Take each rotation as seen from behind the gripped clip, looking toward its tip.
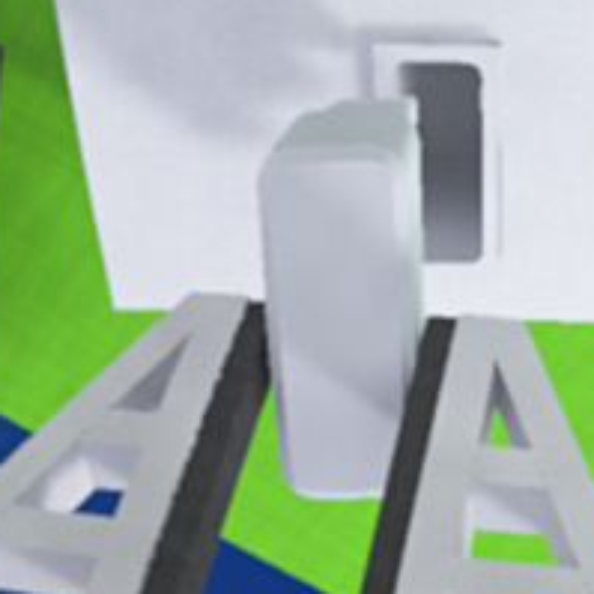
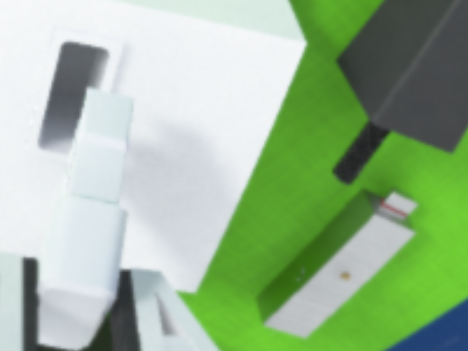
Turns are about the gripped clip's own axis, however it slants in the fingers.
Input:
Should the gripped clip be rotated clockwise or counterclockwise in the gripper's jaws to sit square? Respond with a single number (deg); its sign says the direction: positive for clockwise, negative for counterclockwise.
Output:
4.1
